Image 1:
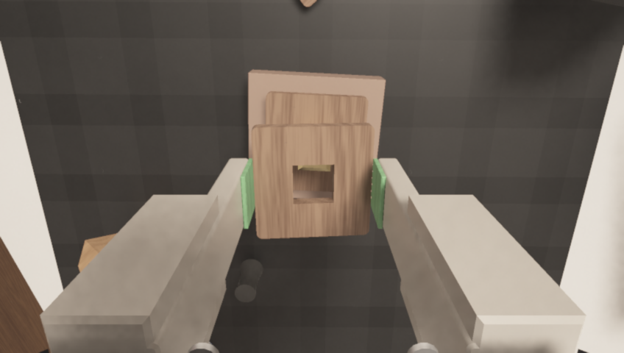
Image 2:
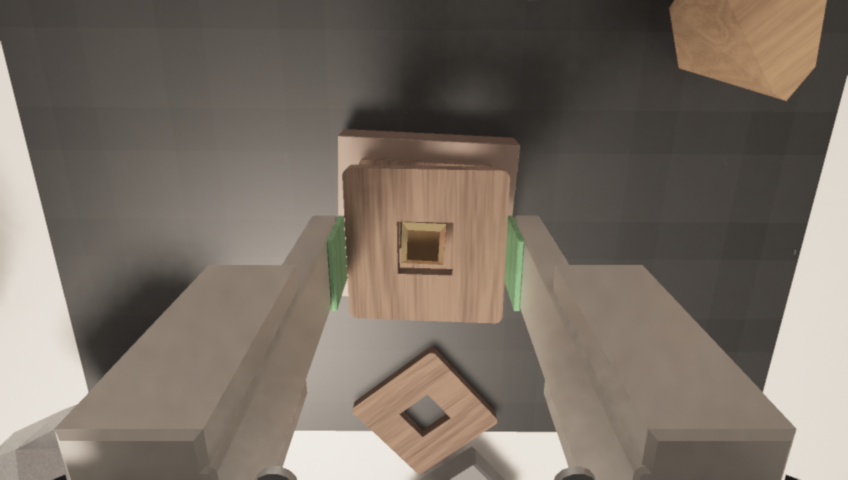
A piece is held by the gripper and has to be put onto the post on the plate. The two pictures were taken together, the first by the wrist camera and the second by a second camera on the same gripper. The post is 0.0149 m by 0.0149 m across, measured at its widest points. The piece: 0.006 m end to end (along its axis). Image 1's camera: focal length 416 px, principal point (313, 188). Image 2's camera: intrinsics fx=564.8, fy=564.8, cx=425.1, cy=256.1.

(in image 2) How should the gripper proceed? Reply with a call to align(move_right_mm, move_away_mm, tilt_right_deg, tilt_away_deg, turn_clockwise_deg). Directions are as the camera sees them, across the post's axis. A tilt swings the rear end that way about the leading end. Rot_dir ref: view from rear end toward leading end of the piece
align(-1.1, 6.2, 5, 1, 3)
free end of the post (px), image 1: (314, 156)
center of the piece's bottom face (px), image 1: (312, 179)
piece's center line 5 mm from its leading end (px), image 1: (313, 184)
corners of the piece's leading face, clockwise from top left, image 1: (251, 124), (372, 122), (366, 228), (257, 232)
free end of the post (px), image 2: (423, 245)
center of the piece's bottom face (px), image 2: (426, 242)
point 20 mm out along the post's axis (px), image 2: (422, 268)
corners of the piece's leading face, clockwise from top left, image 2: (345, 164), (509, 166), (501, 315), (352, 310)
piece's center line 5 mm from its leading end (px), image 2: (425, 248)
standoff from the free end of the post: 14 mm
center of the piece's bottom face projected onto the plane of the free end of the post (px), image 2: (426, 228)
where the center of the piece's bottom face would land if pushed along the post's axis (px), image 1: (312, 169)
